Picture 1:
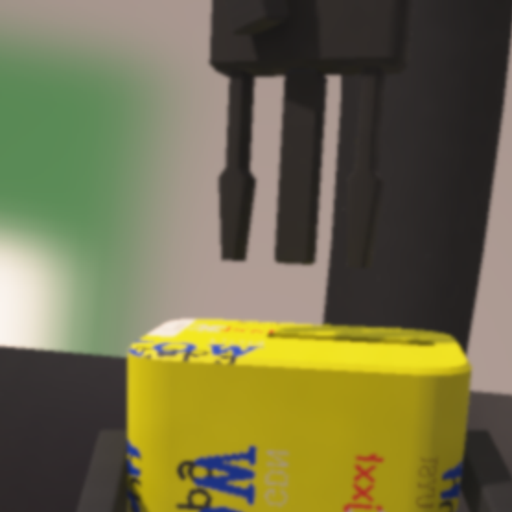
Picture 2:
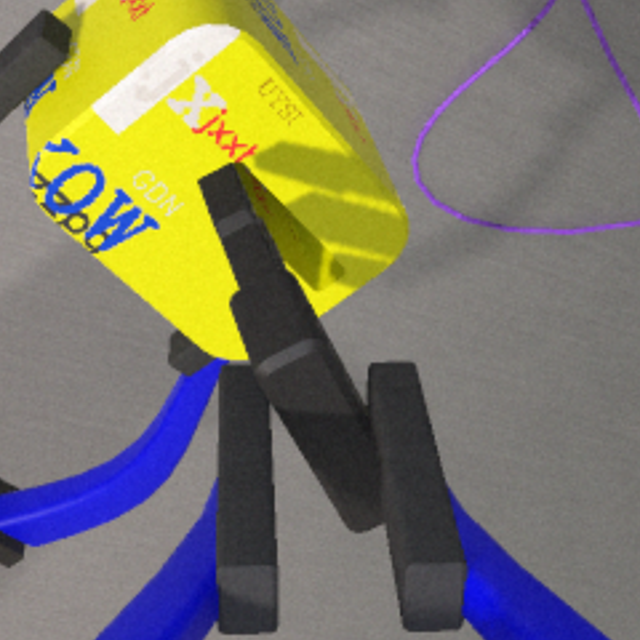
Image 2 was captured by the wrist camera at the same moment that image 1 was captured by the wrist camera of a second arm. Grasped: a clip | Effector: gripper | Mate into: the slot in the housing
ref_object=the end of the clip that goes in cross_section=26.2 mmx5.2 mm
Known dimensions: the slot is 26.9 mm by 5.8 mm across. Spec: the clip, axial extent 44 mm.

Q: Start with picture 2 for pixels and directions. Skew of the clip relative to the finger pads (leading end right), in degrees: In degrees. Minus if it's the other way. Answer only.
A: -12.2
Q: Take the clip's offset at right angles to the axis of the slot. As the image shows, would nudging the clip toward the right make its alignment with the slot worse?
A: No
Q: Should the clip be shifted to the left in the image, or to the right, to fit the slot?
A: It should be shifted to the right.
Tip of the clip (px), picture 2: x=251, y=237
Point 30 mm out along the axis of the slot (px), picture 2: x=323, y=360
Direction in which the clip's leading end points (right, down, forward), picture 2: [-0.23, -0.62, 0.75]
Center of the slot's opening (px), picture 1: x=349, y=339
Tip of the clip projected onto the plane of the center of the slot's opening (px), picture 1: x=291, y=336
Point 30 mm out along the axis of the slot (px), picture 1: x=362, y=143
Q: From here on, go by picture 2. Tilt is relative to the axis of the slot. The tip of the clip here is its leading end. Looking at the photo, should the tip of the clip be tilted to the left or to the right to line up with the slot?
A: To the right.
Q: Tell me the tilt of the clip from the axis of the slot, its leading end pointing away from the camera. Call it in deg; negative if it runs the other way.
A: 1.2
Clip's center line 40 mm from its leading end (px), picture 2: x=331, y=427
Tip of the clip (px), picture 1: x=294, y=264
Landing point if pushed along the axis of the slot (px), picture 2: x=237, y=191
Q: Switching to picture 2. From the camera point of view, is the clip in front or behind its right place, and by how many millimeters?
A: In front, 8.4 mm
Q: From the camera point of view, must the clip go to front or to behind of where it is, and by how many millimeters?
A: To behind, 8.4 mm
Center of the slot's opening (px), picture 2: x=280, y=229
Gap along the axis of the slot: 11.6 mm
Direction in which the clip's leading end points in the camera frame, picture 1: [-0.05, 0.98, 0.20]
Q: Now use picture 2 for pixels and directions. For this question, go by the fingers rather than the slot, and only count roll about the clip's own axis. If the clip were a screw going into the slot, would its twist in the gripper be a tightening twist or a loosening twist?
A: It would be a loosening twist of 24.2 degrees.
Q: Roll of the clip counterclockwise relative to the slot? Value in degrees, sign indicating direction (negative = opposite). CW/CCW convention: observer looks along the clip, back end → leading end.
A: -14.0
